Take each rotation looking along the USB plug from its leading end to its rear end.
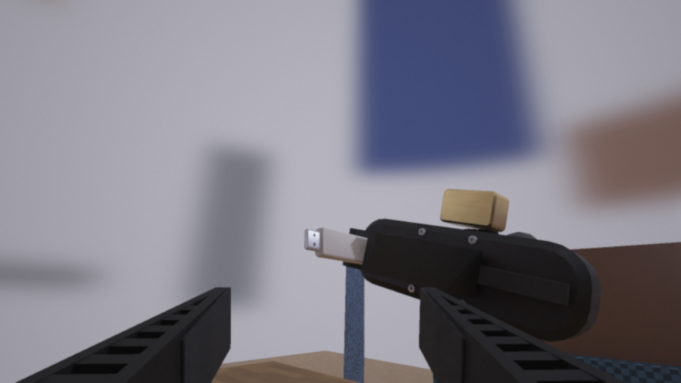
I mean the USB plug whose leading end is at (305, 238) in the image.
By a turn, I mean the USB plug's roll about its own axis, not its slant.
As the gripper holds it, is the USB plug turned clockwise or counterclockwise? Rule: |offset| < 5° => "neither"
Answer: Counterclockwise
